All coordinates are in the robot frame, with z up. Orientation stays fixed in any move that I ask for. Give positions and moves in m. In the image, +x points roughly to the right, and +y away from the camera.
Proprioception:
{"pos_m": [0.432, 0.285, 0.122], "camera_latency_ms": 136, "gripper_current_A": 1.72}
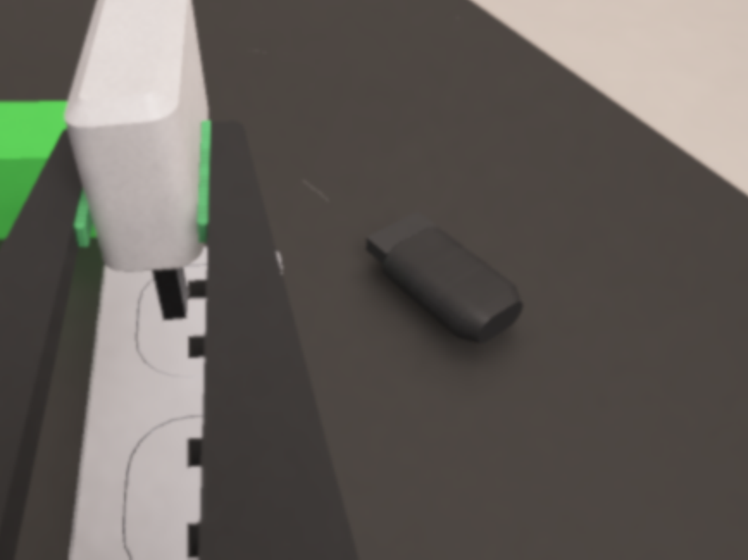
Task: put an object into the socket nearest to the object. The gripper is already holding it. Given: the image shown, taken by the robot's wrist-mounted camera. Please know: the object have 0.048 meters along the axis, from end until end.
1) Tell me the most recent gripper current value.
1.72 A

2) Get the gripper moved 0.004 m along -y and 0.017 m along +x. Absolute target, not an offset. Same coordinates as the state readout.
[0.449, 0.281, 0.122]
